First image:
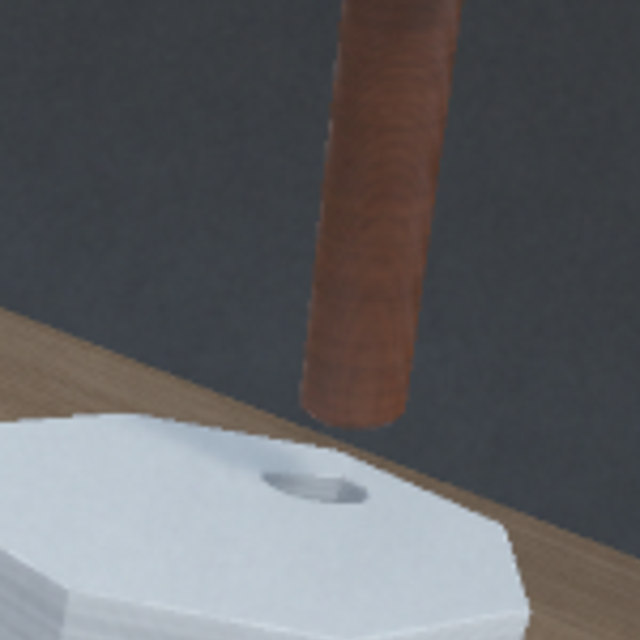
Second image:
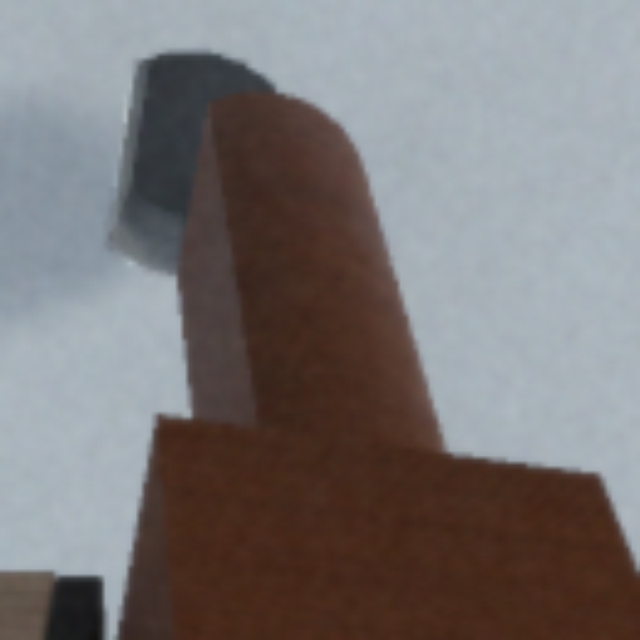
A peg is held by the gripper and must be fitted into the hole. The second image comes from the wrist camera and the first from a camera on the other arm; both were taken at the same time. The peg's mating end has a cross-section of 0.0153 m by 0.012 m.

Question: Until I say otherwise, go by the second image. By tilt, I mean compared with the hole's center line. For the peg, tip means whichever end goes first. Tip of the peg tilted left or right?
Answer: Left

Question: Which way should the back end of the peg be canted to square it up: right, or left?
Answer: It should be canted left.

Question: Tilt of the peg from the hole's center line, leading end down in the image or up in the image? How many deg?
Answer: 10° up

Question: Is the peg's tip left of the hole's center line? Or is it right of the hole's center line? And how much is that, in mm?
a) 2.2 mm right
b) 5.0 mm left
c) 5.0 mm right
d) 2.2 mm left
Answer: c
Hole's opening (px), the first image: [315, 484]
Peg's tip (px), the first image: [351, 410]
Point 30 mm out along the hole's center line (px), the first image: [360, 292]
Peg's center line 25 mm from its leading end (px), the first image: [371, 247]
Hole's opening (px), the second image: [188, 164]
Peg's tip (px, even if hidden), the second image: [255, 194]
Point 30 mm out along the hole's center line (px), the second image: [170, 227]
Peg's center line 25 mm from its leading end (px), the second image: [279, 326]
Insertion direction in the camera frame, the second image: [-0.01, -0.02, 1.00]
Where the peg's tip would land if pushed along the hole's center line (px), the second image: [258, 167]
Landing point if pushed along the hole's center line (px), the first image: [331, 496]
